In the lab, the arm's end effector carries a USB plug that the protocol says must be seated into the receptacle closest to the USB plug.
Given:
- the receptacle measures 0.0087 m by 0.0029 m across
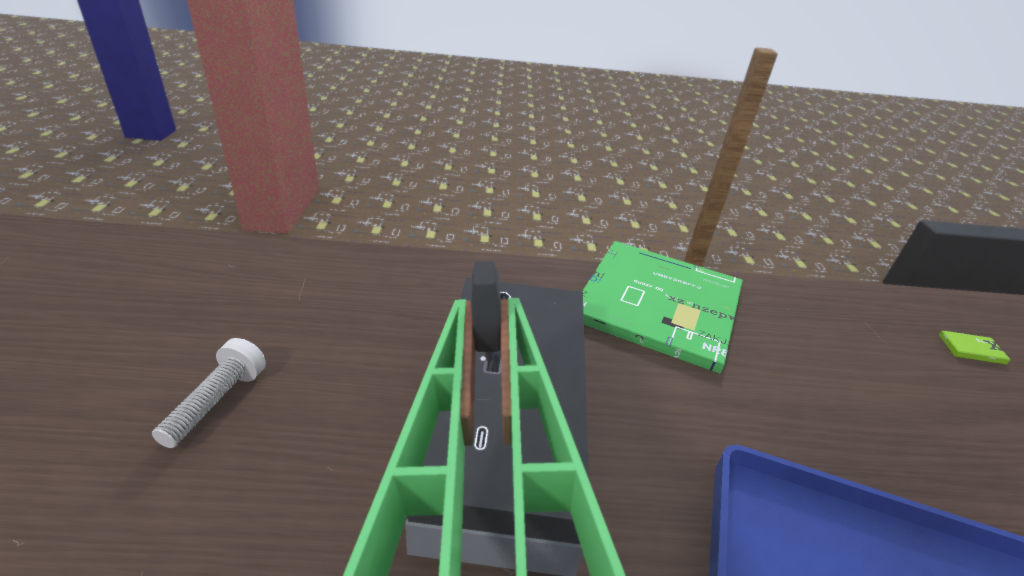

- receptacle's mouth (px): (481, 437)
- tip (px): (489, 351)
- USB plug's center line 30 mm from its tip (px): (484, 279)
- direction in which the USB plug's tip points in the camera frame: [0.02, 0.72, 0.69]
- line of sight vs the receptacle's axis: 38°
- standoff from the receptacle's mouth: 33 mm
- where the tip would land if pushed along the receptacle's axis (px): (483, 422)
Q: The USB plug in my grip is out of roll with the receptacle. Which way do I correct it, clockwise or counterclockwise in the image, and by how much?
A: Clockwise, by 7°.
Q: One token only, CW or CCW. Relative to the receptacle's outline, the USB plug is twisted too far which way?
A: CCW
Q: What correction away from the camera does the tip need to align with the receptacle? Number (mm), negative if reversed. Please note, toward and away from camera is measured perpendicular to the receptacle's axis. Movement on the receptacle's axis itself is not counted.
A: -6
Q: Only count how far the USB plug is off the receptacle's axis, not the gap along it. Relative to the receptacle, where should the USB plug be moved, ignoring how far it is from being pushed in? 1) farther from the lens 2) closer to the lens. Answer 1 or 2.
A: 2
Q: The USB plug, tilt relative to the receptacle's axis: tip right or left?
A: right
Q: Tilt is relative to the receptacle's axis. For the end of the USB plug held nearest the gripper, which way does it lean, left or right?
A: left
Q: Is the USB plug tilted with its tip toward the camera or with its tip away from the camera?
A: It's tilted 7° with its tip away from the camera.
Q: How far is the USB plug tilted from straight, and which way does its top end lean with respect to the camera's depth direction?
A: 7 degrees, top end toward the camera
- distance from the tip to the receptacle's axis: 6 mm
